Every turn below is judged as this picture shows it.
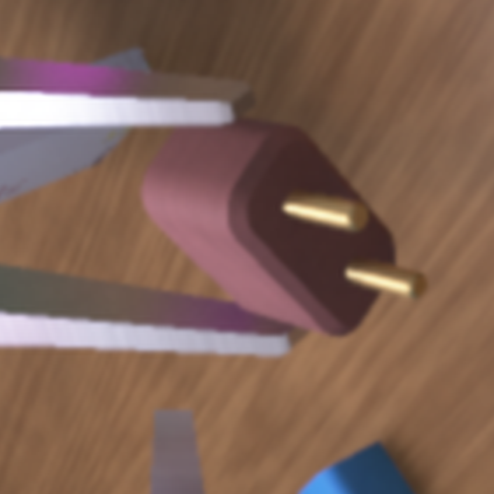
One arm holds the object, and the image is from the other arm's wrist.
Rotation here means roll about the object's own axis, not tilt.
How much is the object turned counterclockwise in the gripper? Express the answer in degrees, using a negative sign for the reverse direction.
29
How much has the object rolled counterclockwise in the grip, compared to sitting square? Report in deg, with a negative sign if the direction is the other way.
29
